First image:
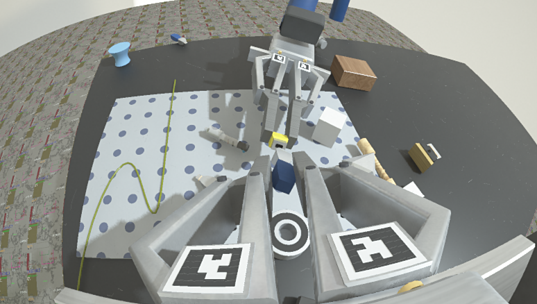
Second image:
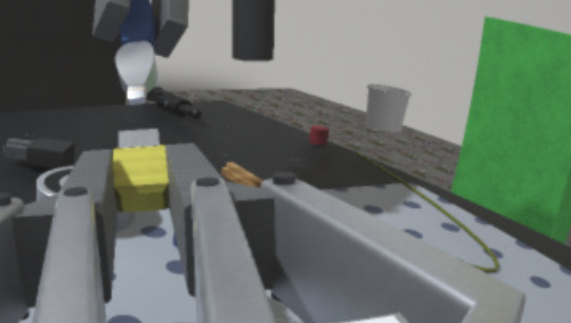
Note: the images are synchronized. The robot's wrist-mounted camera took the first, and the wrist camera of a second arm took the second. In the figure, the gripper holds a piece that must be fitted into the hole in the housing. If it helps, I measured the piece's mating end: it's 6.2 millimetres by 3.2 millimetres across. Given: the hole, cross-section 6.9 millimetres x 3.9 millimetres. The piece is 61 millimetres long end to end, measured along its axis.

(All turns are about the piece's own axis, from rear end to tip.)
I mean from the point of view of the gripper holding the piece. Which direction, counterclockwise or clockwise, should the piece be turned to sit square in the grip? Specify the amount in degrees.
counterclockwise, 30.7°
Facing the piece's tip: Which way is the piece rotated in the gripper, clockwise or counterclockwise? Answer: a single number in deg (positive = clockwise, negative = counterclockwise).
-30.7
